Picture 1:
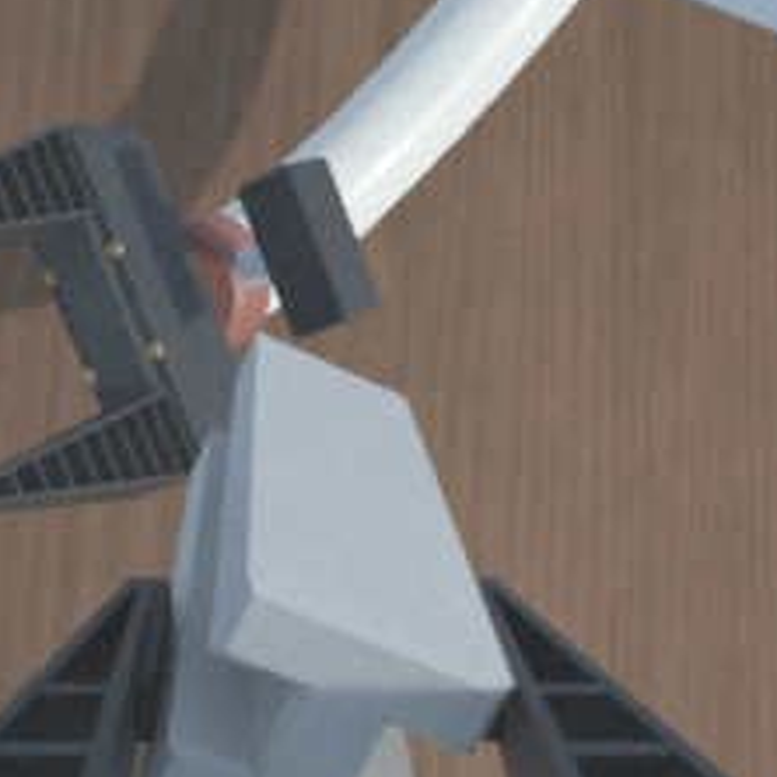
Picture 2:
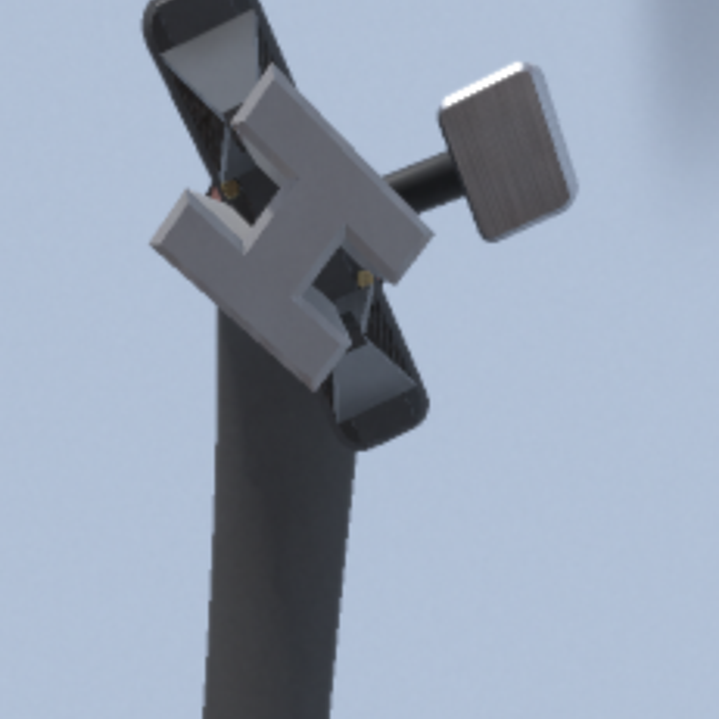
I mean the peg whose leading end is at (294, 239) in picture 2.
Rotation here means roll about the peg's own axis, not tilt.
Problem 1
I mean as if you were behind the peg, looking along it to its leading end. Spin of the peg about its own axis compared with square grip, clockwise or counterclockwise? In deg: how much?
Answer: Clockwise, 24.7°
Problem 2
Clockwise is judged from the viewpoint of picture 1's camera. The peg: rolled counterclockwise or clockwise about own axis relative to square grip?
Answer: Clockwise
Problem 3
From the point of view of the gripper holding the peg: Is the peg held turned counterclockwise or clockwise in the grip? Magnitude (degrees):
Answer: Clockwise, 24.7°
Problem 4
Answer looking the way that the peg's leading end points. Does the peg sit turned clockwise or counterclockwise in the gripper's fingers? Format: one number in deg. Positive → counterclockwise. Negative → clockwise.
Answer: -24.7
